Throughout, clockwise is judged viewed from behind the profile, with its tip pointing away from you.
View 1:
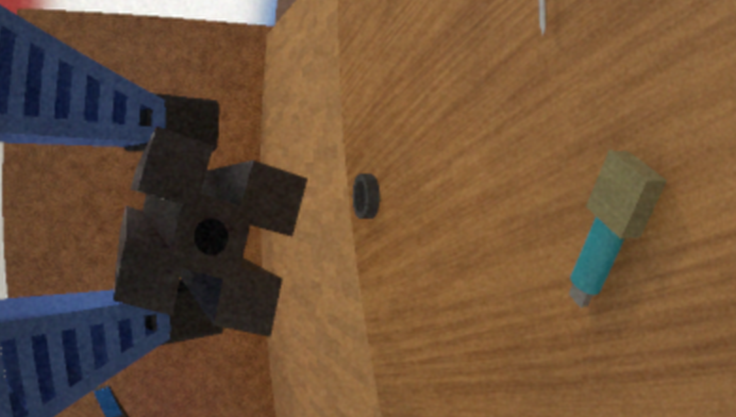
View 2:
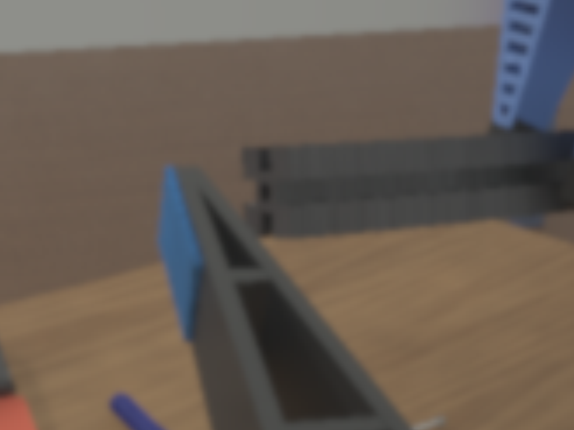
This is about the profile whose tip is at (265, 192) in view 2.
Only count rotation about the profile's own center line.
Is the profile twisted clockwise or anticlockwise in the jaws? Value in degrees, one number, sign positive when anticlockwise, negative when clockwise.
-16.5
